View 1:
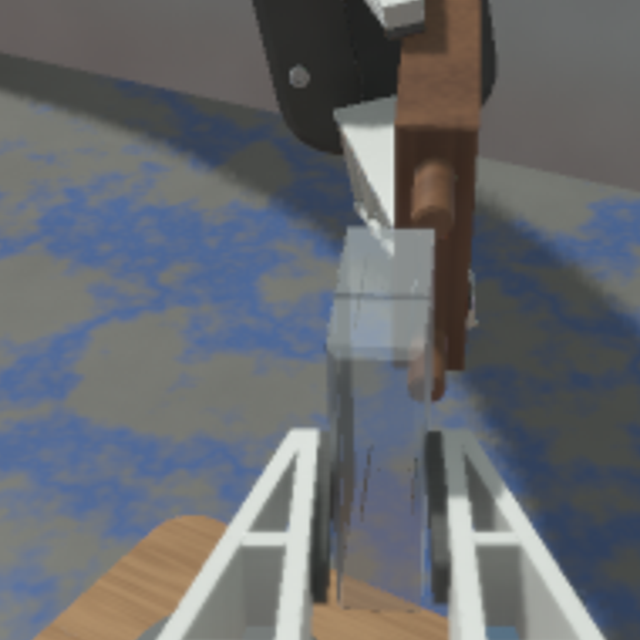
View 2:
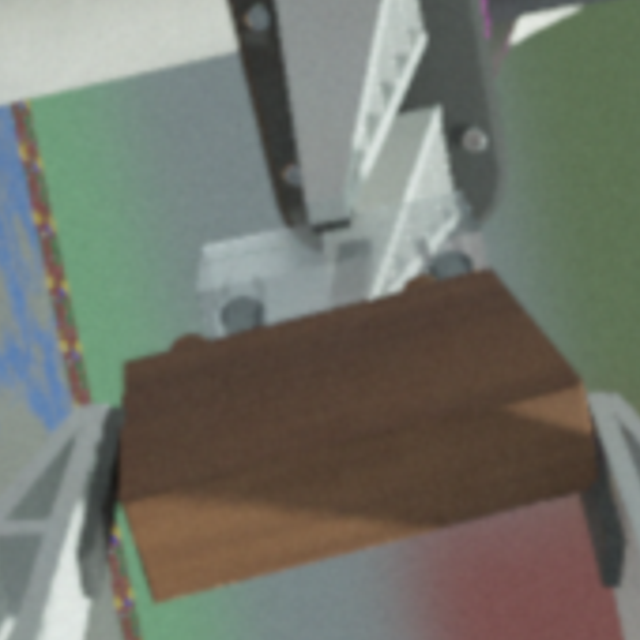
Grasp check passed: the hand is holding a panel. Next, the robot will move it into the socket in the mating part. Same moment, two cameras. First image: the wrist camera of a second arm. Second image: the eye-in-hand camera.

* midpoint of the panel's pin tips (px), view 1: [429, 314]
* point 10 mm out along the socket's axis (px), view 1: [397, 319]
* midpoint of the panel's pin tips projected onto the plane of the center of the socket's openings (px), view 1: [421, 400]
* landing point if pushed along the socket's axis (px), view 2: [302, 278]
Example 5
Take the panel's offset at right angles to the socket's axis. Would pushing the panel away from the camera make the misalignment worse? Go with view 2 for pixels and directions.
No
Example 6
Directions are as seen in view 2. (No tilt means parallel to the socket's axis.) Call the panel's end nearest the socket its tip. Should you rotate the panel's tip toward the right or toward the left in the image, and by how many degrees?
Toward the right, 4.8°
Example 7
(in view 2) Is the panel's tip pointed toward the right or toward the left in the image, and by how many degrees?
Toward the left, 4.8°
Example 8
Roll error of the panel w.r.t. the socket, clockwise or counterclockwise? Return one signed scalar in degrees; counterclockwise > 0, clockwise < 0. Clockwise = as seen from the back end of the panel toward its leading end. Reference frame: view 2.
0.9
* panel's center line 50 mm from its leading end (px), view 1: [438, 121]
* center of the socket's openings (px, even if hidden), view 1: [392, 365]
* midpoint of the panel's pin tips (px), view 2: [305, 323]
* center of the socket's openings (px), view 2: [346, 296]
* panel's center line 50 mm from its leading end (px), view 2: [365, 495]
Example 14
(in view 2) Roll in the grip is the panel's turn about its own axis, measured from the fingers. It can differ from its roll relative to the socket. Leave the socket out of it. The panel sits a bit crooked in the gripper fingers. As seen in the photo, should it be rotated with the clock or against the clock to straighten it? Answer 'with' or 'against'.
with
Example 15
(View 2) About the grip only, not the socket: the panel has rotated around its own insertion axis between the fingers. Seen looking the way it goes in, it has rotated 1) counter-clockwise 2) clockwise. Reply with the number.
1
